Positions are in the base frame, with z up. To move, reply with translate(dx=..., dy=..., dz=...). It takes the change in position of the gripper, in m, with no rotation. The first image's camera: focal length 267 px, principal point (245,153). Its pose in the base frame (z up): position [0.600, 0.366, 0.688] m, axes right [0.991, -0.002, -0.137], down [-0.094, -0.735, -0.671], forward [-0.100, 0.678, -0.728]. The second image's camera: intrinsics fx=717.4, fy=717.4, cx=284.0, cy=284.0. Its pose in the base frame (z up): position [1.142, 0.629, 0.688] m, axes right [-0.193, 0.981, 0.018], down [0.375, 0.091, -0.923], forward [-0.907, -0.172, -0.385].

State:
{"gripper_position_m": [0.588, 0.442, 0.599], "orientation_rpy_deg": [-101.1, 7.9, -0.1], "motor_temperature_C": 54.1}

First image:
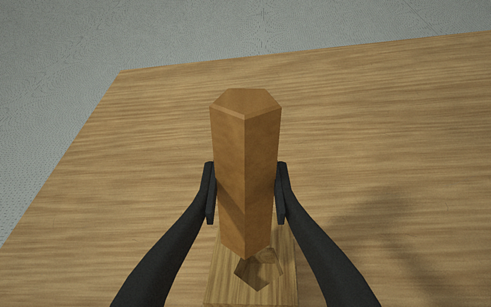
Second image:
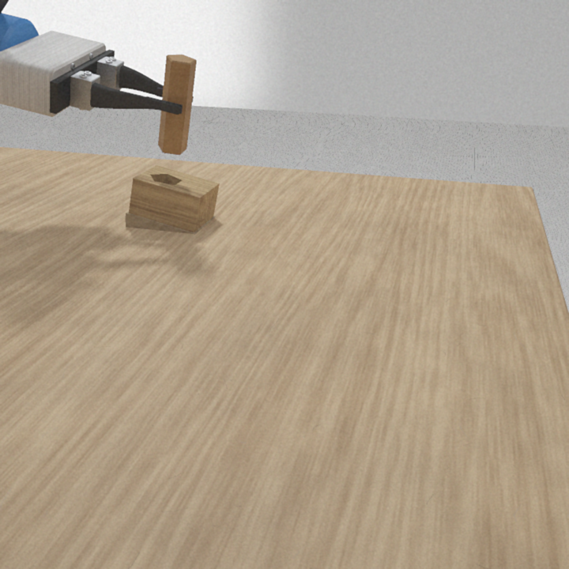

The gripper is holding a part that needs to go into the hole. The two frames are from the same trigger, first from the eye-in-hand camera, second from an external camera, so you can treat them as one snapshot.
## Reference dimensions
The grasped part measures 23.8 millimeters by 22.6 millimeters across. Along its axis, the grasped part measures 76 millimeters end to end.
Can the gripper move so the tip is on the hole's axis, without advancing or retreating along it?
translate(dx=0.004, dy=0.000, dz=0.000)

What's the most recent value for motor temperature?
54.1 C
